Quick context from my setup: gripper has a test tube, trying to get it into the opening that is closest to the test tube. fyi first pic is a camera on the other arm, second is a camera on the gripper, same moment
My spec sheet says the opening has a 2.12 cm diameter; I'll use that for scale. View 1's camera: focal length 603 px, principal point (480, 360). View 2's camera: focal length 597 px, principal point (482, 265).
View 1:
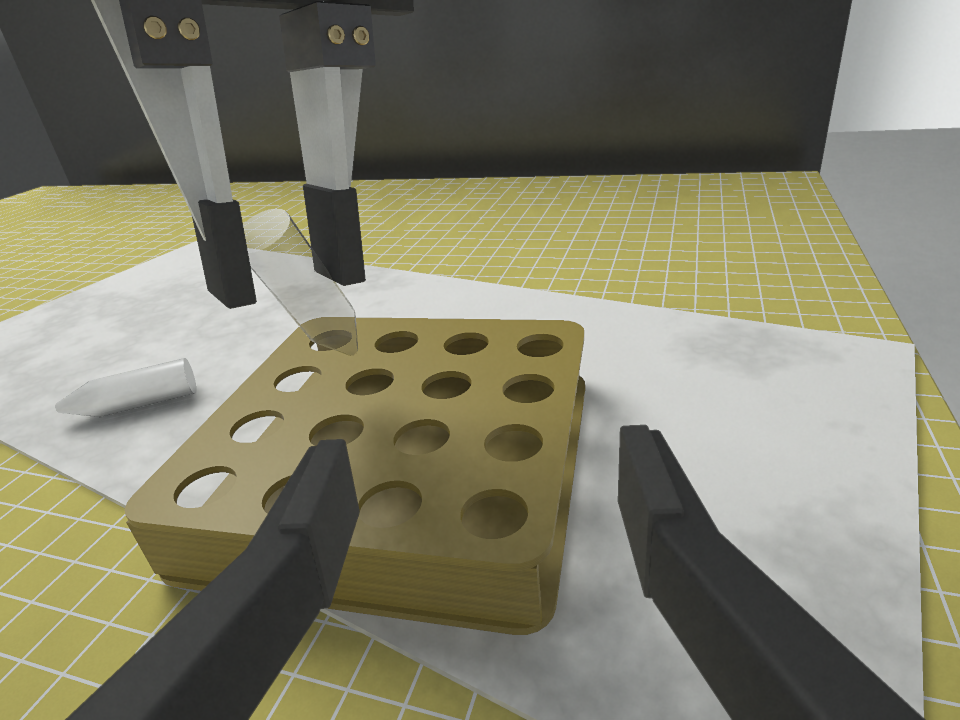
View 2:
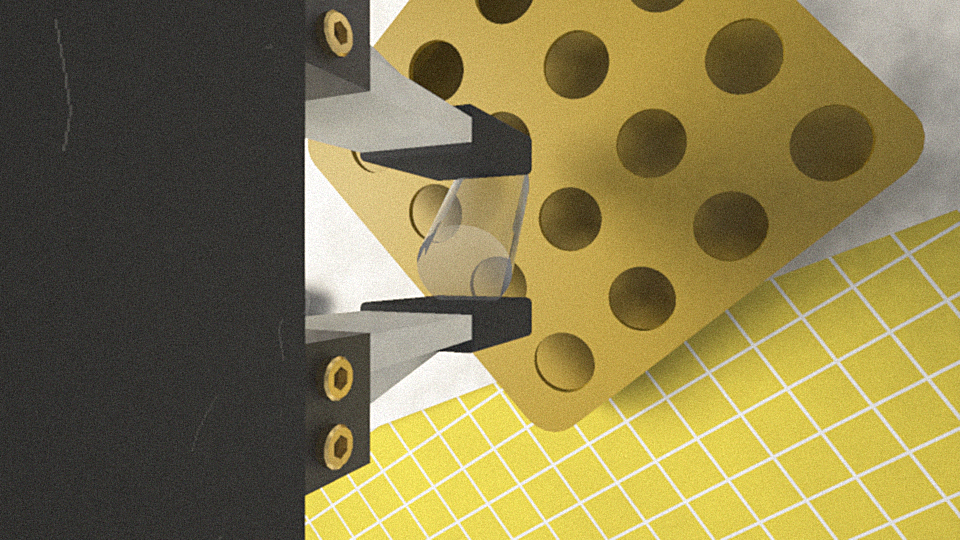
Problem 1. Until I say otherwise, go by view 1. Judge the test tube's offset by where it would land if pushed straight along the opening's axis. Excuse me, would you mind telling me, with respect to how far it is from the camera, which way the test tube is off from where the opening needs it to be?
Too near the camera
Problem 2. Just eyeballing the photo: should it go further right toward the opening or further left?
It should go further right.
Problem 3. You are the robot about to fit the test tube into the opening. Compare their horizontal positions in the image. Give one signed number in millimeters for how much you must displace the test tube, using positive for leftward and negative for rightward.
-4 mm
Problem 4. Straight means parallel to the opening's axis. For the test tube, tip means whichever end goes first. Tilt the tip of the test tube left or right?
Left
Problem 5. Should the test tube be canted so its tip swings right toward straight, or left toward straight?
Left
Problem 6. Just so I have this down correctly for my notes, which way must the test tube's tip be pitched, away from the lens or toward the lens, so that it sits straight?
Toward
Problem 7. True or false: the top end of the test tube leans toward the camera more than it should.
True
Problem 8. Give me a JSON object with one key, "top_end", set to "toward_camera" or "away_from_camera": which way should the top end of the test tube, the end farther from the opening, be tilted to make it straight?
{"top_end": "away_from_camera"}
